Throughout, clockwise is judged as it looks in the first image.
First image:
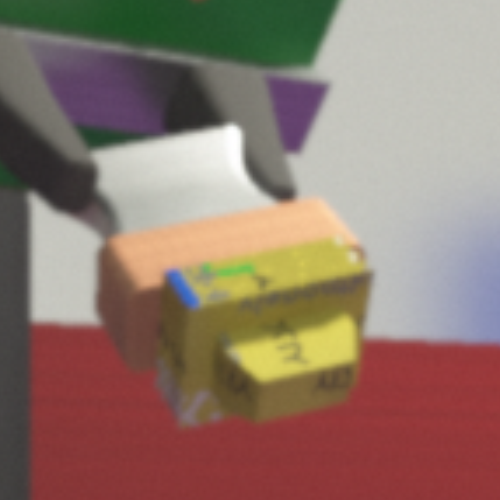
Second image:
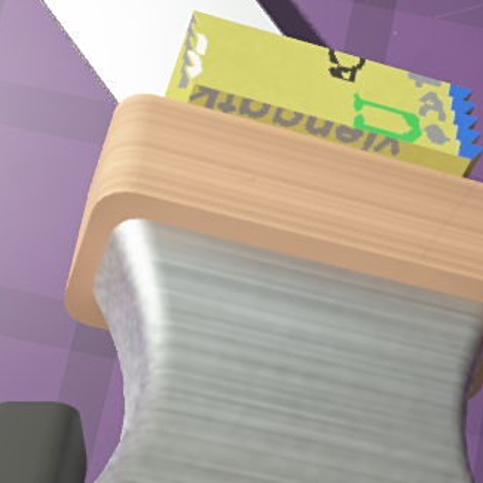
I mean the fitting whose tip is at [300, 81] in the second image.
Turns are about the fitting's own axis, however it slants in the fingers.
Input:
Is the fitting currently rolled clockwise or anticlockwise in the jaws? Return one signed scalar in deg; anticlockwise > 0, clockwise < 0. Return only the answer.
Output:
+19
